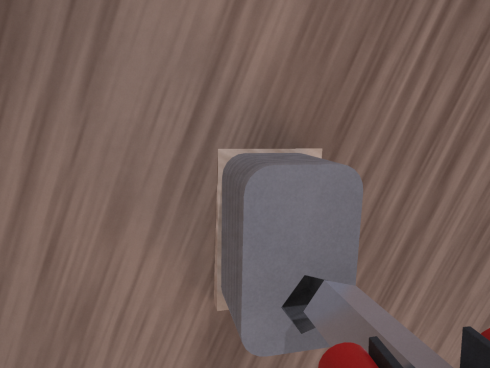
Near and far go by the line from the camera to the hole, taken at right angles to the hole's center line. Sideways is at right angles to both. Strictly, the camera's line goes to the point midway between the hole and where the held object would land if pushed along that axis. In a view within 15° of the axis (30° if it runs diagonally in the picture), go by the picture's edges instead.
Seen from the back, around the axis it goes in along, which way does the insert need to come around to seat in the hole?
Clockwise
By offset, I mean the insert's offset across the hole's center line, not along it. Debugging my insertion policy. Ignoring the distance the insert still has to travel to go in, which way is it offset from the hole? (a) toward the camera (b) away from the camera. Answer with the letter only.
a
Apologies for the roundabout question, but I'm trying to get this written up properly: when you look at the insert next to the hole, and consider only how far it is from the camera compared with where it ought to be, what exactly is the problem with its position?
It's too close to the camera
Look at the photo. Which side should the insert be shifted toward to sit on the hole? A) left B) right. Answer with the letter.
A
